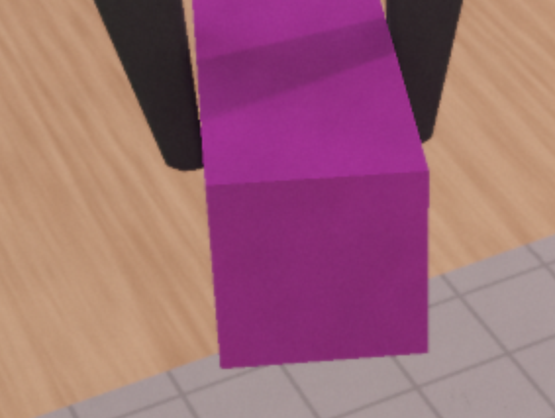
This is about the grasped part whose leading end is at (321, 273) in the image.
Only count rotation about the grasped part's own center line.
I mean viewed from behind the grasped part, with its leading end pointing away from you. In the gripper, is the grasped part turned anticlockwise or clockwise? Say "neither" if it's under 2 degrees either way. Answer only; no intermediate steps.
Anticlockwise

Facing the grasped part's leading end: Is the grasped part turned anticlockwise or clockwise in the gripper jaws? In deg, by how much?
Clockwise, 3 degrees
